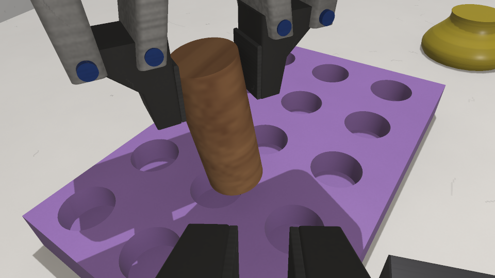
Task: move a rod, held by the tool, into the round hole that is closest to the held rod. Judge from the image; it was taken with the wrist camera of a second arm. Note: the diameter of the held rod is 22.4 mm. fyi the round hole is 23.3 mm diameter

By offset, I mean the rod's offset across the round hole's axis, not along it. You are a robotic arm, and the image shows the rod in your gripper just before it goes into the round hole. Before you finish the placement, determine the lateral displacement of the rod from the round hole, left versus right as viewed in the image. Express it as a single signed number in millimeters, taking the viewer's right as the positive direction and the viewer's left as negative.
+9 mm

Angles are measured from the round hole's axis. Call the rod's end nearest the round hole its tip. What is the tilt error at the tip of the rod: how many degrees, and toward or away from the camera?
3° away from the camera

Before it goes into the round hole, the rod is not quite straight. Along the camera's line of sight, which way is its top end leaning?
Toward the camera

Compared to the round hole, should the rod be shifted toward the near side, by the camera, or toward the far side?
Toward the far side, 5 mm.

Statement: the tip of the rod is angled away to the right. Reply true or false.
true

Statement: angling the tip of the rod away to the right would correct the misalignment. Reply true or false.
false

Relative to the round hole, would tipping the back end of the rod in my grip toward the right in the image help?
Yes
